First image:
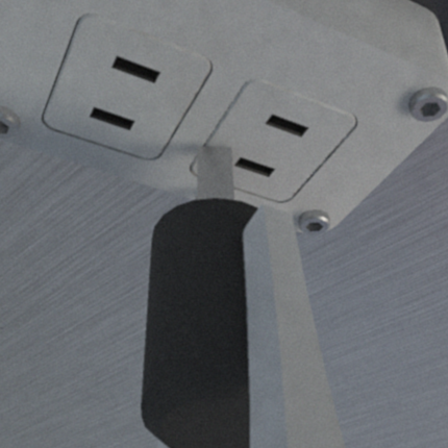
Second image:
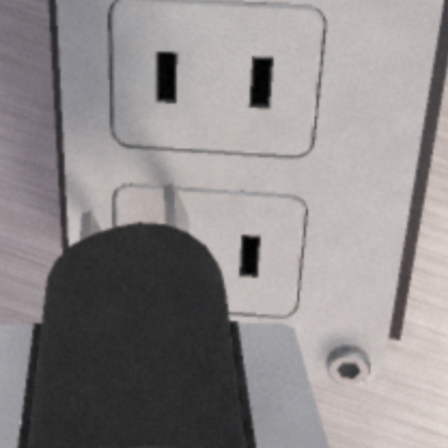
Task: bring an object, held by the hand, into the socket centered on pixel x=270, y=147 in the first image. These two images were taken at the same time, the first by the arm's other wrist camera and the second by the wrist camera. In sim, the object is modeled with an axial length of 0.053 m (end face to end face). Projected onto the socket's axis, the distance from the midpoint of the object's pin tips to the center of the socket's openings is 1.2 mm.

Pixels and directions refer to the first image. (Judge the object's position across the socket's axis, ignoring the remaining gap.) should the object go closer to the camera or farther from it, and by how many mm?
closer to the camera, 6.5 mm
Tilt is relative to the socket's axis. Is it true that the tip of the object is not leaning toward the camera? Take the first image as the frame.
Yes
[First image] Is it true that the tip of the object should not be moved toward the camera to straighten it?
No
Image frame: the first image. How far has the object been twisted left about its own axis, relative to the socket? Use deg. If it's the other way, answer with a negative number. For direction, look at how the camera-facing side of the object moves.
22
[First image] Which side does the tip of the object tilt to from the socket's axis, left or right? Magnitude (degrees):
Left, 3°
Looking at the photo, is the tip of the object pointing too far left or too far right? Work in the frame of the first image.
It's pointing too far left.
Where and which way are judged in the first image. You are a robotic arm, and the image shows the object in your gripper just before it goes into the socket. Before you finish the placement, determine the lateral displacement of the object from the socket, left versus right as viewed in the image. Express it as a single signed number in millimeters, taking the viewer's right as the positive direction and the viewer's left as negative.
-10.9 mm
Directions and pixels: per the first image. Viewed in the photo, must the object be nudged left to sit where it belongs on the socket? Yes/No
No
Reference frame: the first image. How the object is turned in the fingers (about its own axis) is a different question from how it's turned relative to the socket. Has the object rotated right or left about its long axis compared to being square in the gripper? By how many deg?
Left, 22°
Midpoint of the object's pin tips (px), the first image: [212, 173]
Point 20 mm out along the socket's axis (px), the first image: [272, 234]
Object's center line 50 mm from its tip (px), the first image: [218, 412]
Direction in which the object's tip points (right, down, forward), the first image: [-0.06, -0.69, 0.72]
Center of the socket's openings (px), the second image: [207, 253]
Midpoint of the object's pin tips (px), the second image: [135, 213]
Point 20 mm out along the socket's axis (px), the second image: [195, 342]
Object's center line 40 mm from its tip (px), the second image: [136, 413]
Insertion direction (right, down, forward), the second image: [0.12, -0.52, 0.85]
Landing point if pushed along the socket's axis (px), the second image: [136, 209]
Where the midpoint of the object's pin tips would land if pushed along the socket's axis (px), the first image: [212, 169]
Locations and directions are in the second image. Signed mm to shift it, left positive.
-11.4 mm
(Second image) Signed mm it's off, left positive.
11.4 mm
